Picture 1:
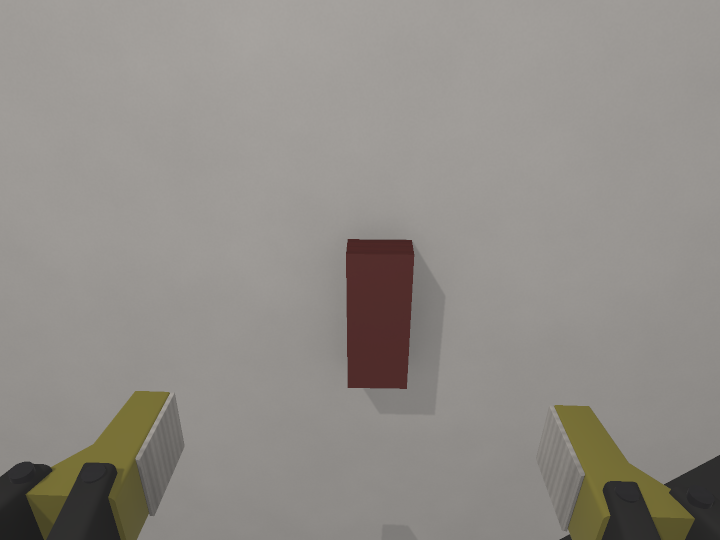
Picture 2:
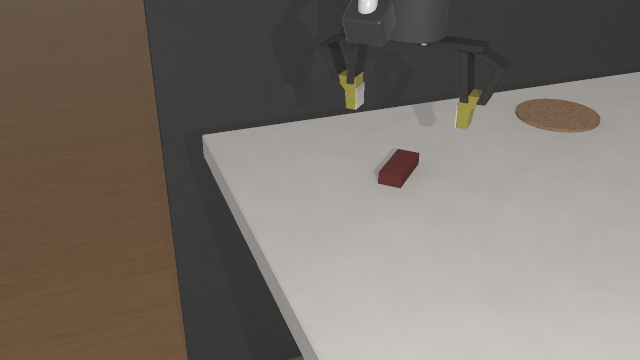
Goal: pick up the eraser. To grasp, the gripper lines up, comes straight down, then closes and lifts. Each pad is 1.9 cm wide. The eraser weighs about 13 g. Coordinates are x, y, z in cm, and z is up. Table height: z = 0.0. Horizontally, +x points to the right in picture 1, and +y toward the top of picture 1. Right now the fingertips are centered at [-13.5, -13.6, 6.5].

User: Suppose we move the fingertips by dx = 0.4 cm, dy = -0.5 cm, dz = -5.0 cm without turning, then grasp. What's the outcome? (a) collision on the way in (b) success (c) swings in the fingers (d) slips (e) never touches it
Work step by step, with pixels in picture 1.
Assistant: Open fingertips: [240, 331] and [508, 339]
Their height above the table: 1.5 cm
Way in: clear.
Between the pads: nothing. They close 0.3 cm short of it.
Answer: e
